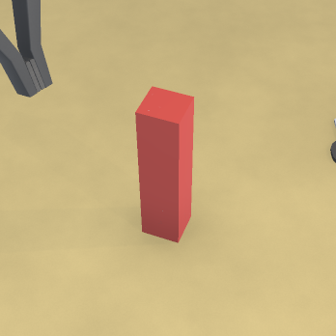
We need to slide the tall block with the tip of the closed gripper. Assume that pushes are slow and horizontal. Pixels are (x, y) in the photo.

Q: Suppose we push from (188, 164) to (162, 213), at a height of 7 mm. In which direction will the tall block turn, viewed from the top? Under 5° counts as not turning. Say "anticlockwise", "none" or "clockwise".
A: anticlockwise
